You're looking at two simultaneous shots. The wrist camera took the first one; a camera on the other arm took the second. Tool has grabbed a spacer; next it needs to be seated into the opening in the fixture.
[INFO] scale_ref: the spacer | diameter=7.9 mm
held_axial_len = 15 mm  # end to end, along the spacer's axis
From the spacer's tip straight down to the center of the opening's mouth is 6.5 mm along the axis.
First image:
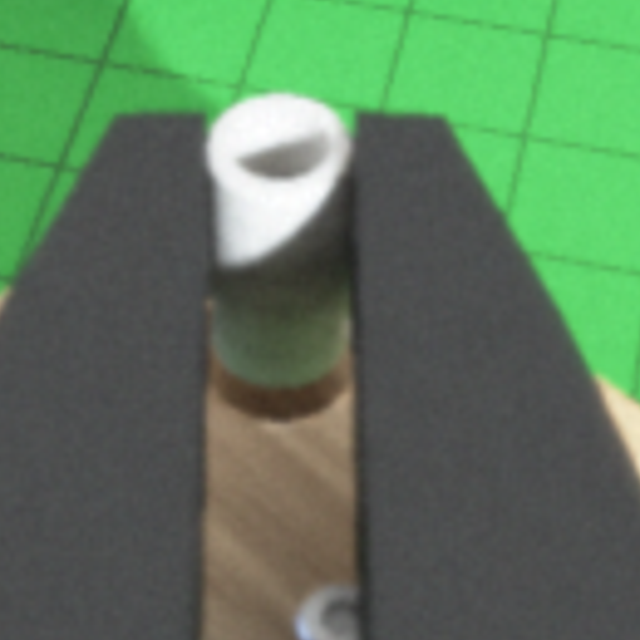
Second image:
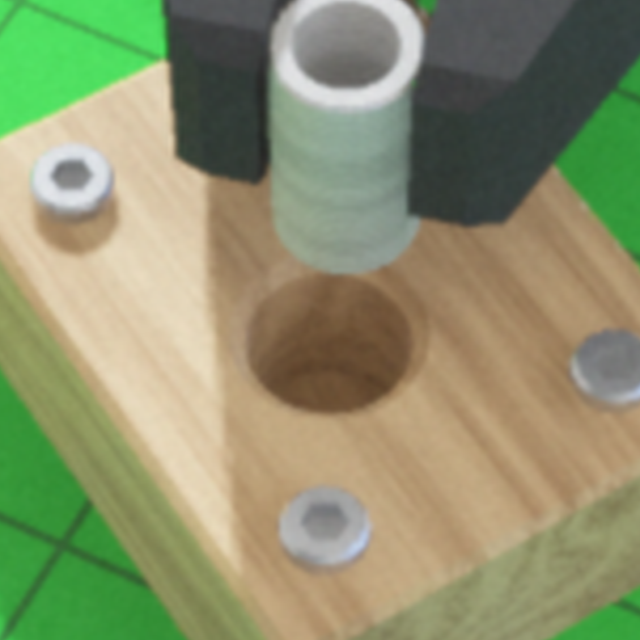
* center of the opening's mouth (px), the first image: (279, 352)
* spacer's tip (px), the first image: (279, 333)
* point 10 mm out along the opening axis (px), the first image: (279, 247)
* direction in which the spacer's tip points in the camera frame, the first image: [0.01, 0.73, 0.68]
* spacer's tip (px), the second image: (346, 211)
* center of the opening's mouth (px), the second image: (329, 333)
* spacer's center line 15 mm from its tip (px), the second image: (346, 50)
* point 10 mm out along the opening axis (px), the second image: (330, 226)
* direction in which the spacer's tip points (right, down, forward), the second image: [-0.02, 0.60, 0.80]
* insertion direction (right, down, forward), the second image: [-0.03, 0.64, 0.76]
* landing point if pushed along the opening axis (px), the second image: (345, 280)
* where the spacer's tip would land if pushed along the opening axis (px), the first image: (279, 400)

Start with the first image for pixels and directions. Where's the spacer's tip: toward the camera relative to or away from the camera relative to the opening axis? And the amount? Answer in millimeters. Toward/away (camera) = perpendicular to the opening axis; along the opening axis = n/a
toward, 3.6 mm

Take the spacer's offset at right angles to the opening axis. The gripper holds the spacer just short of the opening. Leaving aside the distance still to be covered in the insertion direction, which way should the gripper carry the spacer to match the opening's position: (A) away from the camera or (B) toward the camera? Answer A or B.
A

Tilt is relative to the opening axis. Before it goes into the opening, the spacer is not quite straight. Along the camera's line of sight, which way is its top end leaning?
Away from the camera

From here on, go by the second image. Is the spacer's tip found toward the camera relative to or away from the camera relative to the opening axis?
away

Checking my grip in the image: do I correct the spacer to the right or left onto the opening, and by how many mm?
Left, 0.8 mm

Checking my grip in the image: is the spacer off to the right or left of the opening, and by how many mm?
Right, 0.8 mm
